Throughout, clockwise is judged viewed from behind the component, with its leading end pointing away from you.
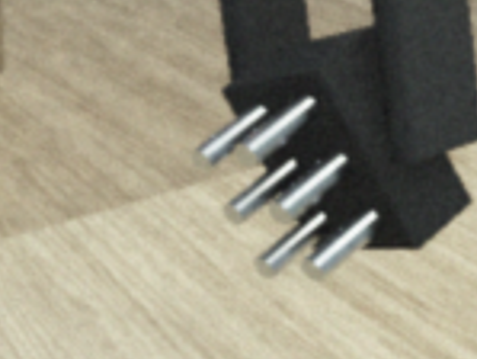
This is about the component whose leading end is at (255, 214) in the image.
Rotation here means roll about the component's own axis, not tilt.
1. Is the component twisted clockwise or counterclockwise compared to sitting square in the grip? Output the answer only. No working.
clockwise
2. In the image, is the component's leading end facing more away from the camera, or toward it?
toward
